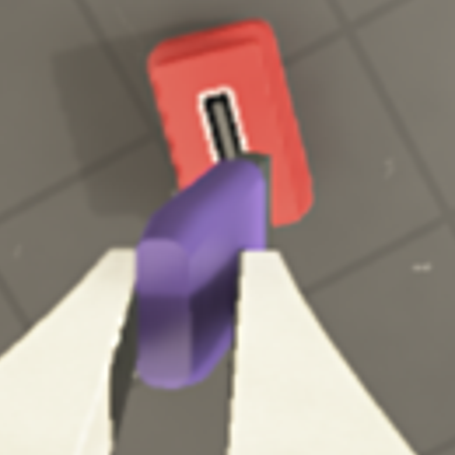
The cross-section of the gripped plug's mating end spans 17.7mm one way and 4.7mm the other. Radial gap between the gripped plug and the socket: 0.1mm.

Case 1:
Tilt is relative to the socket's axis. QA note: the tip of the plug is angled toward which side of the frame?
Right
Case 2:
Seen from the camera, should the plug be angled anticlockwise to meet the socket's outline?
Yes
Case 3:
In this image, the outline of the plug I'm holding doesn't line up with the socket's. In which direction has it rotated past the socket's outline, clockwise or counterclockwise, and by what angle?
Clockwise, 14.5°.
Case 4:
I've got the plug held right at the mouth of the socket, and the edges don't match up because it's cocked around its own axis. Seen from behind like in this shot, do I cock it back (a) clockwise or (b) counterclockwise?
b
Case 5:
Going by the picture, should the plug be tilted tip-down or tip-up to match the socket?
tip-down
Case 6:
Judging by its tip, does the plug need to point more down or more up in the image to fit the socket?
down
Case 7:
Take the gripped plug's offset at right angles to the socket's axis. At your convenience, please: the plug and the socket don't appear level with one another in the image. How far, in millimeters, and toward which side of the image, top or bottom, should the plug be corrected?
Toward the top, 1 mm
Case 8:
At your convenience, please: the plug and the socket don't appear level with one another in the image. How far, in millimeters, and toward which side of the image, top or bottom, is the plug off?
Toward the bottom, 1 mm
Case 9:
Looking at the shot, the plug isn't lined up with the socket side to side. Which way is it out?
Right
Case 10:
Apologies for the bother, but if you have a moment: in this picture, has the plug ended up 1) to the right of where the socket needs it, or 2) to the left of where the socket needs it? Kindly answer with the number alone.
1
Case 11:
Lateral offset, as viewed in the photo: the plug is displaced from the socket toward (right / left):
Right
